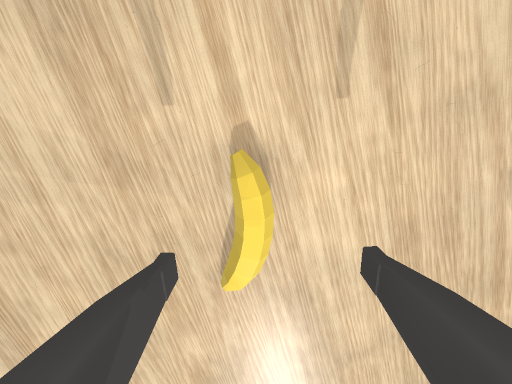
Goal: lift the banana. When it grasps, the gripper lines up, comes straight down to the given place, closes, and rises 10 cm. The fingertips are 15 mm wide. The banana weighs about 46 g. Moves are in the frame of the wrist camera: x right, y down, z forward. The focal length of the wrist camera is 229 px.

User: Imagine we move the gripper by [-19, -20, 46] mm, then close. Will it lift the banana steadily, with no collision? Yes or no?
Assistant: Yes
